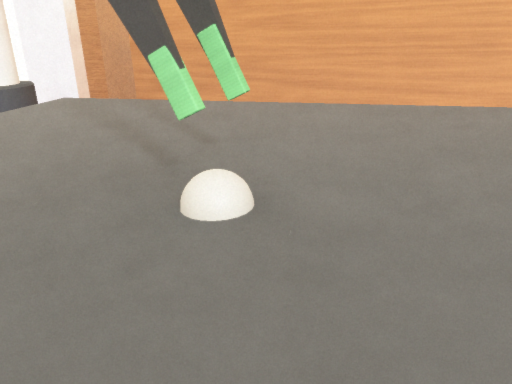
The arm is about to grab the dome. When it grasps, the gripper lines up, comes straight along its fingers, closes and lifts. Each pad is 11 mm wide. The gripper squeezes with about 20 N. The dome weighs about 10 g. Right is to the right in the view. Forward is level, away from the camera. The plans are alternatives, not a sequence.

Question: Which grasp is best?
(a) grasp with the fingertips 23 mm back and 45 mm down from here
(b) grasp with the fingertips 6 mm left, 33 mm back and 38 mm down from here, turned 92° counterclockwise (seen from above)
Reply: (a)
